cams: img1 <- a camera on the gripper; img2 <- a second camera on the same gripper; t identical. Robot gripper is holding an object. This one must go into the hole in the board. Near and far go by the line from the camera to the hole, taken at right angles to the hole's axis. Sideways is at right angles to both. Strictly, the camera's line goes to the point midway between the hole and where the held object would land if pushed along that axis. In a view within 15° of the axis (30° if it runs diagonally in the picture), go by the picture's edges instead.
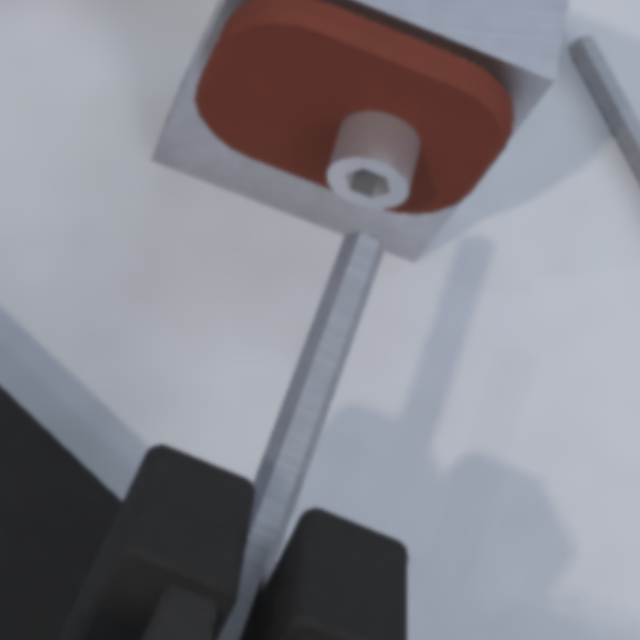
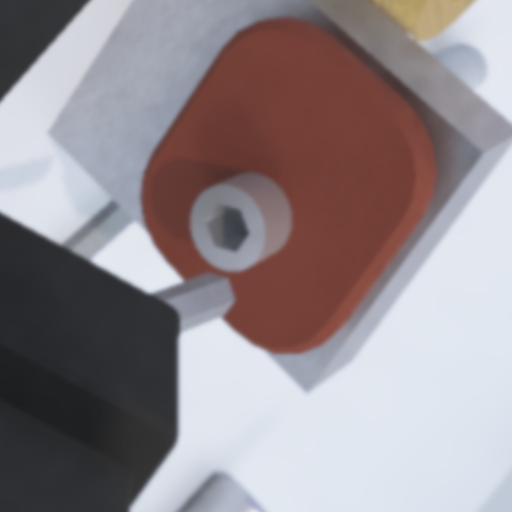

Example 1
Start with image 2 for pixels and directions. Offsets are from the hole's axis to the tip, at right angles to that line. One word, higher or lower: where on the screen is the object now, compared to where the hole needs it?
lower
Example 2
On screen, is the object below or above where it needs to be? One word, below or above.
below
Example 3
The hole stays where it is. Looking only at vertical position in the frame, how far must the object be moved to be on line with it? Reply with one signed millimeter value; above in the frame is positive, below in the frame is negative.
+5 mm
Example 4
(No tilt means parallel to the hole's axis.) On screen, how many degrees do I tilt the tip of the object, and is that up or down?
4°, up
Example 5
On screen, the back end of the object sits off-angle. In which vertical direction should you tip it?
Down
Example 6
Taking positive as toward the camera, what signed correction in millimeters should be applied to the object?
-2 mm
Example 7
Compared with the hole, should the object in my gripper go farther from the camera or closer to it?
It should go farther from the camera.
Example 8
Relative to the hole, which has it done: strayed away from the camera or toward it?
toward
